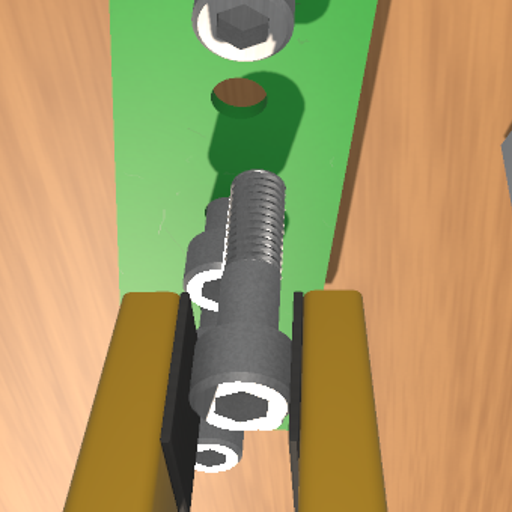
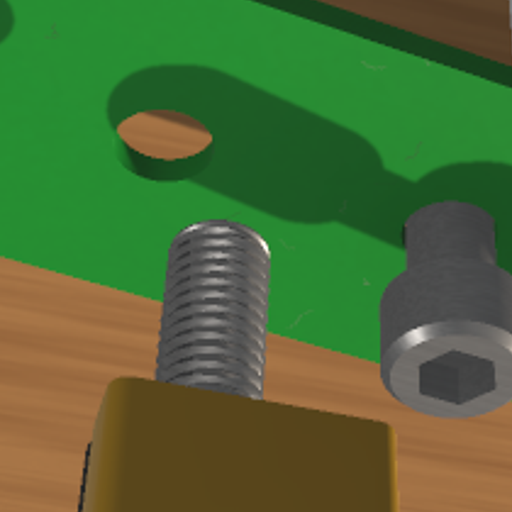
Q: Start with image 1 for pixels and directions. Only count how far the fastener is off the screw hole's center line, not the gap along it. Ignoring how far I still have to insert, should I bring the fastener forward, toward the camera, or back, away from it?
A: I should bring it forward.
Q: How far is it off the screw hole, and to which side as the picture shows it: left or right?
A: 3.0 mm to the right
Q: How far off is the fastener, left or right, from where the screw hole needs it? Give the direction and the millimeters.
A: 3.0 mm right
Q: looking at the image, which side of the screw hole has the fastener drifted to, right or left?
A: right
